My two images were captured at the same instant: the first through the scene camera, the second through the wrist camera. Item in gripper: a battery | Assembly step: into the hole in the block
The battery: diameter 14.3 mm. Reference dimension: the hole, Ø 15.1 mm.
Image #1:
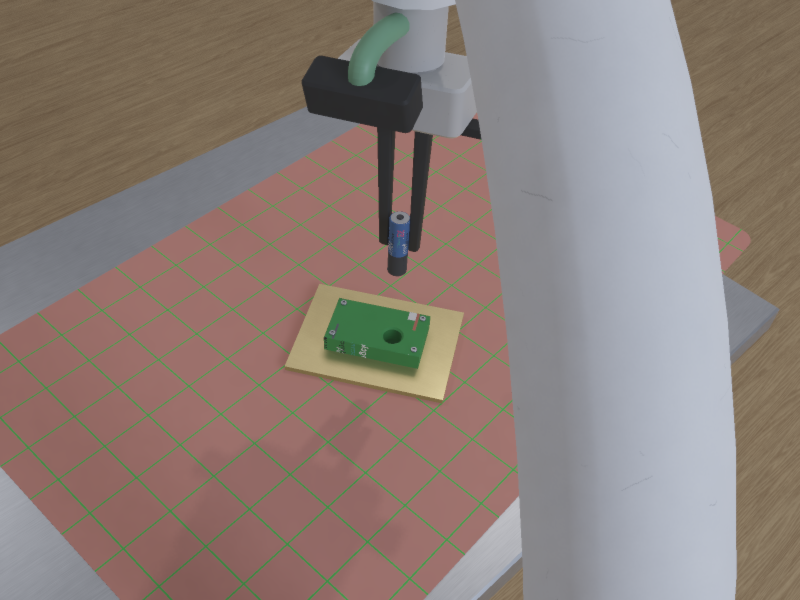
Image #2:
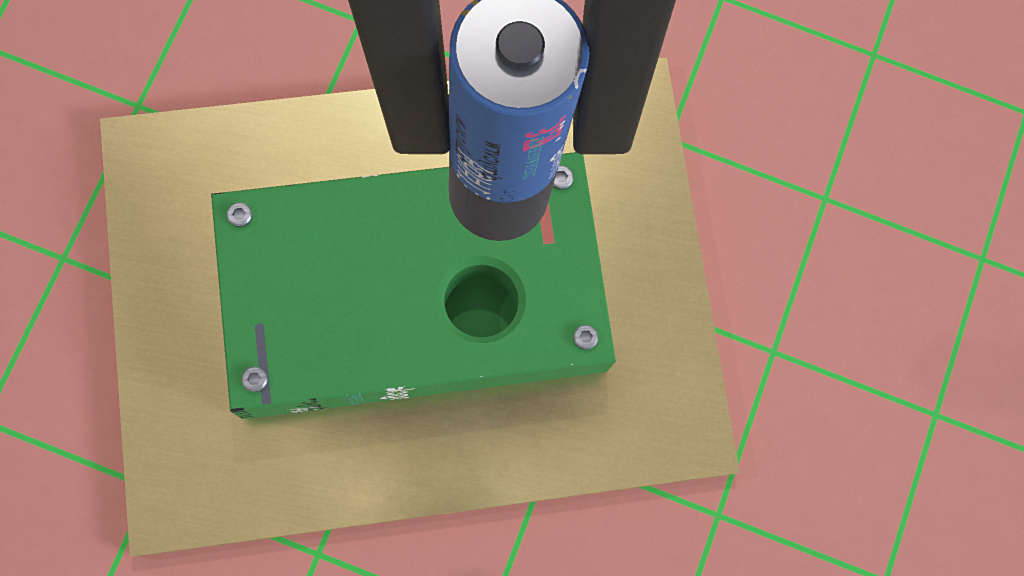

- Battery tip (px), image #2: (498, 193)
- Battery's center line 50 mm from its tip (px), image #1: (400, 217)
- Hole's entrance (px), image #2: (481, 299)
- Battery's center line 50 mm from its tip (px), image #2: (519, 48)
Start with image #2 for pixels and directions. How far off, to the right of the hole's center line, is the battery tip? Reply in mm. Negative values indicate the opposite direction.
0
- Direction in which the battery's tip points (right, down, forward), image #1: [-0.05, 0.69, 0.72]
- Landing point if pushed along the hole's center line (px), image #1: (392, 335)
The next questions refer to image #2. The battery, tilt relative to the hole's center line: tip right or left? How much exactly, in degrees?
0 deg
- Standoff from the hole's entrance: 73 mm
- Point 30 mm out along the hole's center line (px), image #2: (486, 263)
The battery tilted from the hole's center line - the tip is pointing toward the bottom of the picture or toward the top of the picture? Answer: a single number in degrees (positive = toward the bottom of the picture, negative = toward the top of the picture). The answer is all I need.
0
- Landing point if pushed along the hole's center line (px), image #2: (483, 299)
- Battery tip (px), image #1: (396, 269)
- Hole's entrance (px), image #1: (392, 335)
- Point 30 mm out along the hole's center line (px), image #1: (394, 309)
